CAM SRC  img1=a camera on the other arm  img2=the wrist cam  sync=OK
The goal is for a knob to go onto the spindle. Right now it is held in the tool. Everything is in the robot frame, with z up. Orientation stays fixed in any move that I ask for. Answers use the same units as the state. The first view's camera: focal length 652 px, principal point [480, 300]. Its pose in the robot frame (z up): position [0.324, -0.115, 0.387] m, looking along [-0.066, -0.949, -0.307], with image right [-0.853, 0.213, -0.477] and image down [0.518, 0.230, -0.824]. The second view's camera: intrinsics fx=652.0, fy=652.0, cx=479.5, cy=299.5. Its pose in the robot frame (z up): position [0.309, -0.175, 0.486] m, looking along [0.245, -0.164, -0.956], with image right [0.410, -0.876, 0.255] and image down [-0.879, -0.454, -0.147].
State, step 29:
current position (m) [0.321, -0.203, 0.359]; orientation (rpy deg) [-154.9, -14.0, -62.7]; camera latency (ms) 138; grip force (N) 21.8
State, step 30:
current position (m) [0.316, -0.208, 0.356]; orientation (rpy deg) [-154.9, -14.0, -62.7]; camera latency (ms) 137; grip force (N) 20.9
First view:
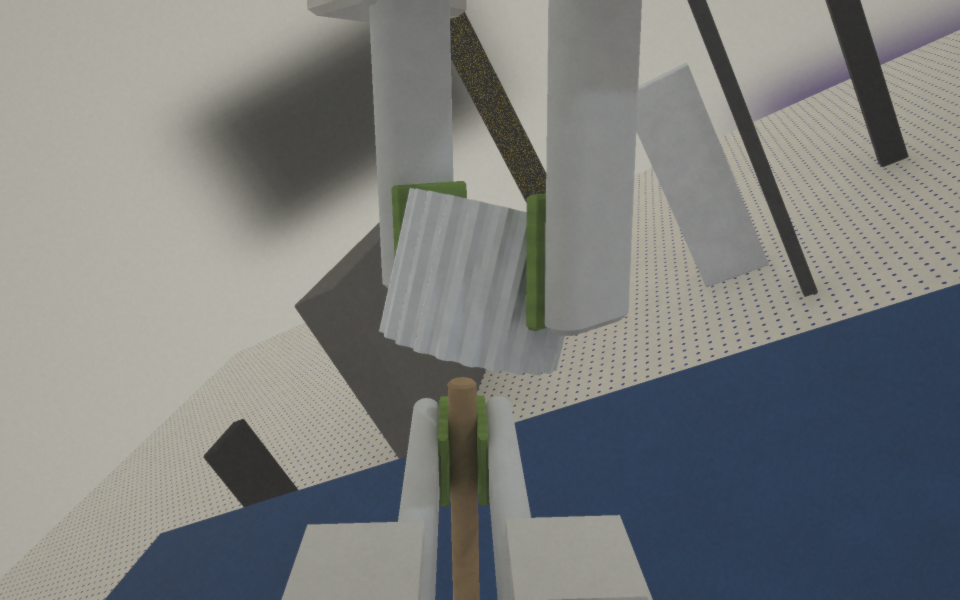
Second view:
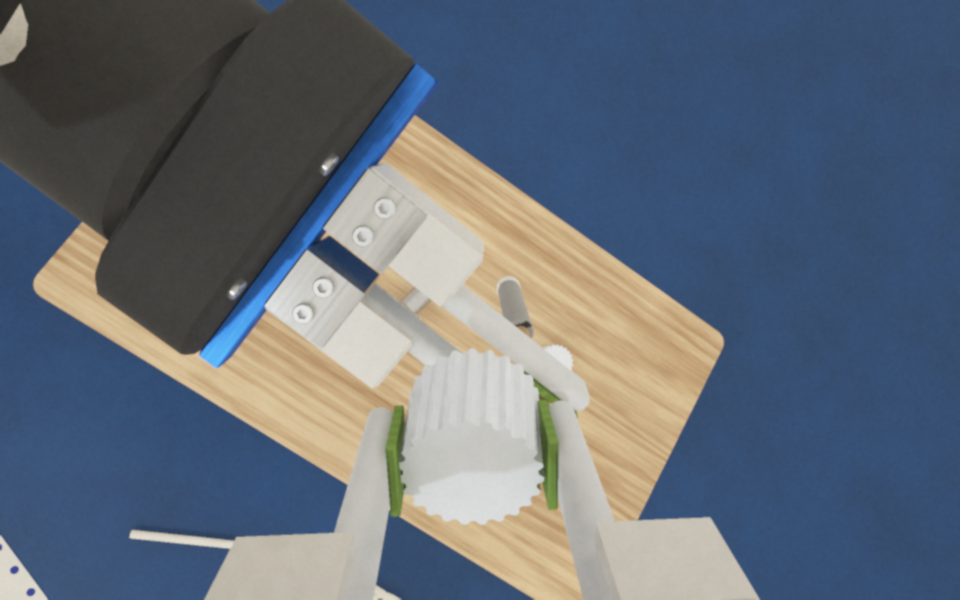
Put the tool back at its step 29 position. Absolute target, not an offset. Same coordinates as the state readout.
[0.321, -0.203, 0.359]
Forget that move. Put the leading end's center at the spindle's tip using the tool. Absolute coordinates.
[0.320, -0.228, 0.343]
